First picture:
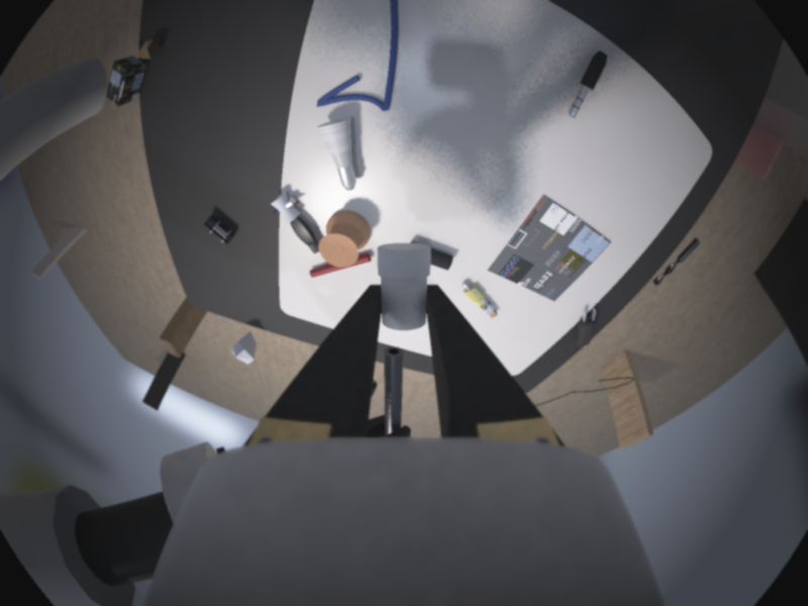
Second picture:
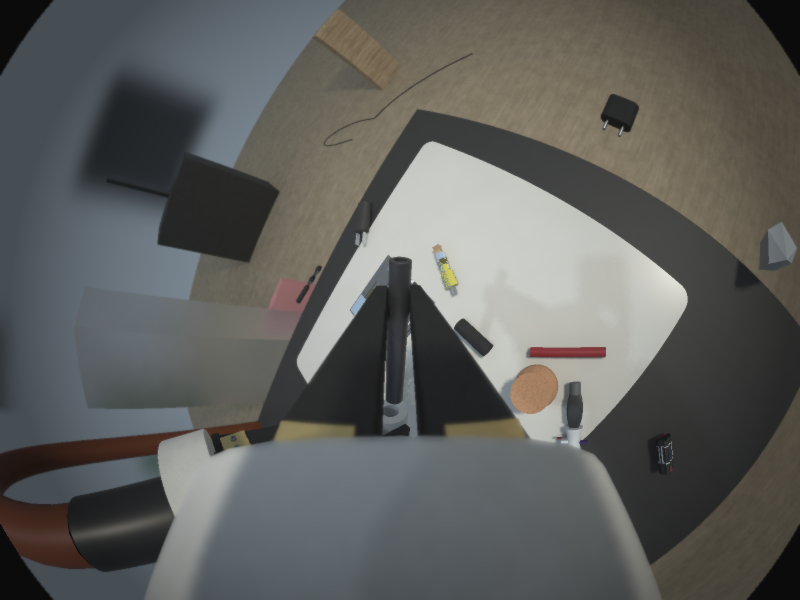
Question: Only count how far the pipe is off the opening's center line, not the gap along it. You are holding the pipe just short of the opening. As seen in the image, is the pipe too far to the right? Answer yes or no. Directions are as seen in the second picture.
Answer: Yes

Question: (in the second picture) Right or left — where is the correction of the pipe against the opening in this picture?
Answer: Left

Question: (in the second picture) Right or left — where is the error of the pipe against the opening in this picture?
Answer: Right

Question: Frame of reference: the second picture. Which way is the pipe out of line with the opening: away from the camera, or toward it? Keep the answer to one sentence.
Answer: It is out of line toward the camera.

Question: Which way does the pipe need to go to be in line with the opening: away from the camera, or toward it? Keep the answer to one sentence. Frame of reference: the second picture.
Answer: It needs to go away from the camera.

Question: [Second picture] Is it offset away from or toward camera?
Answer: Toward

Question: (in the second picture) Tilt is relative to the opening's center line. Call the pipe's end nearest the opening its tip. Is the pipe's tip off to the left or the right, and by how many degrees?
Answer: The left, 3°
